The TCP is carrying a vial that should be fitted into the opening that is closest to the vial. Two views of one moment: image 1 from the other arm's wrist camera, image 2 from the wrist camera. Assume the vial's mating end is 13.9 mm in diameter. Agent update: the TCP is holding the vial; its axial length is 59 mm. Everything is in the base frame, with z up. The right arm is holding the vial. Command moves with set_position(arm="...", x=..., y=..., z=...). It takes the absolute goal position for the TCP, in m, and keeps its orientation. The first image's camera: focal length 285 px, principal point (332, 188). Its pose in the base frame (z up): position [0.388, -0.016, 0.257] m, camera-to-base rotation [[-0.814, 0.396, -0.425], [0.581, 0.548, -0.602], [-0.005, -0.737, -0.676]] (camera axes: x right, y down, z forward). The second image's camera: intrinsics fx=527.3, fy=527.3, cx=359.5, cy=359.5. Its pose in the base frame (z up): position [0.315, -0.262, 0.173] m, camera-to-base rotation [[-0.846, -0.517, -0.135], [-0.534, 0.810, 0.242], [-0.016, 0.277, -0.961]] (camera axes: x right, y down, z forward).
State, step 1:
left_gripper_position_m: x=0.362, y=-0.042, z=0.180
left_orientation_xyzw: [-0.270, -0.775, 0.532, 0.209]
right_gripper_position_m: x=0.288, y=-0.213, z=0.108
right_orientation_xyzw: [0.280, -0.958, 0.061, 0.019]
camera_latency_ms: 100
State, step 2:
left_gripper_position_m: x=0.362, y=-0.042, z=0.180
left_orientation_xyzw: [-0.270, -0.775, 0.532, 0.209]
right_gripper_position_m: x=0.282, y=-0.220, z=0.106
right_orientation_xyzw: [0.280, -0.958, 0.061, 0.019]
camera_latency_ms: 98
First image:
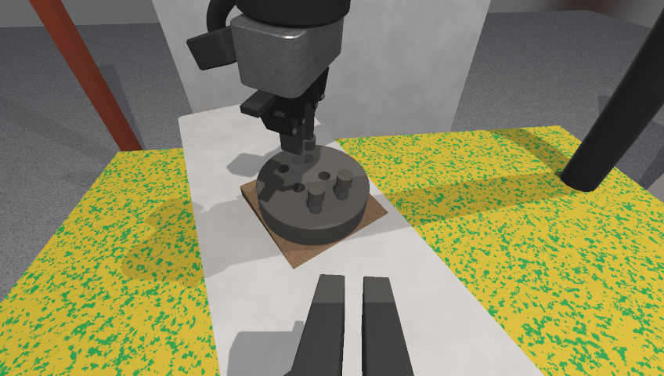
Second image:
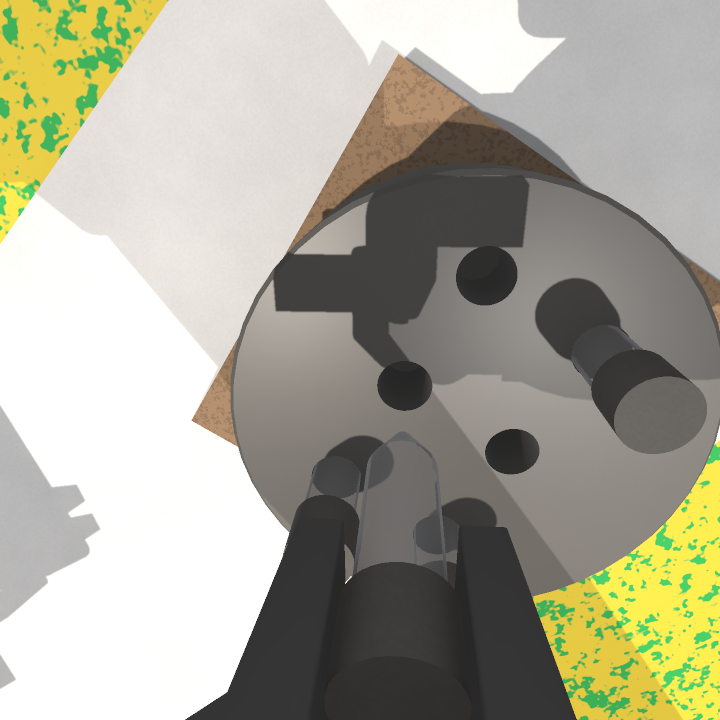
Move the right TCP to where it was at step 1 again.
set_position(arm="right", x=0.288, y=-0.213, z=0.108)
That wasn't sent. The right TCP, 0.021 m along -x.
set_position(arm="right", x=0.261, y=-0.220, z=0.106)
